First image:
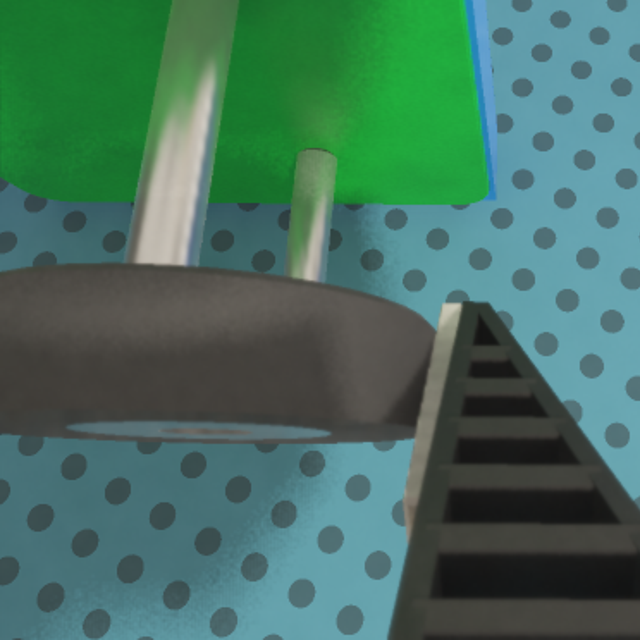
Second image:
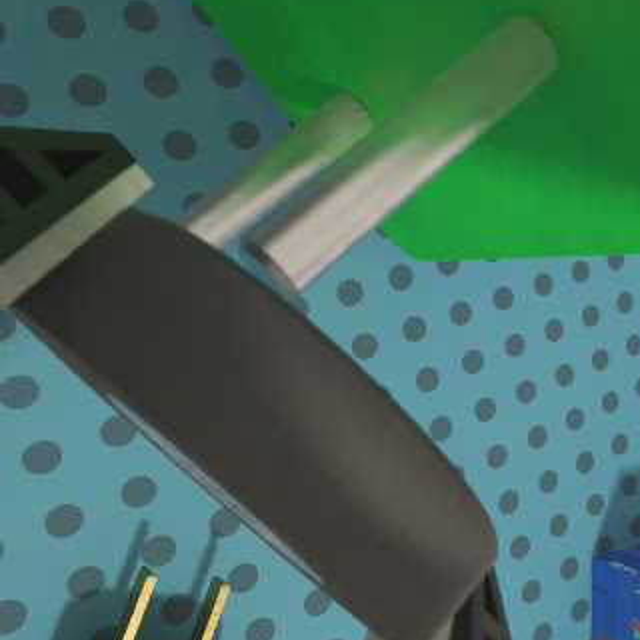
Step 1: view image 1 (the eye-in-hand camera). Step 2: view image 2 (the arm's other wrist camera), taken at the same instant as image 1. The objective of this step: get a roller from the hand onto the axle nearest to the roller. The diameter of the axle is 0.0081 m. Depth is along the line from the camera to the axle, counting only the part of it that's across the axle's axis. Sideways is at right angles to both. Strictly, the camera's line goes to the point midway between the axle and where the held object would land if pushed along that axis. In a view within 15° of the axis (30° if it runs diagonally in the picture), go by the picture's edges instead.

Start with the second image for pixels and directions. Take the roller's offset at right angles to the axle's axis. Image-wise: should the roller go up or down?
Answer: Up
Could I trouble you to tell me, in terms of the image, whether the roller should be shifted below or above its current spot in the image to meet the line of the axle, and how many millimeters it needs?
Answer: Above, 12.1 mm
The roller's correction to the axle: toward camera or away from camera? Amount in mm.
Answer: Away from camera, 3.2 mm.
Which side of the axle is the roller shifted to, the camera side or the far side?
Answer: The camera side, 3.2 mm.
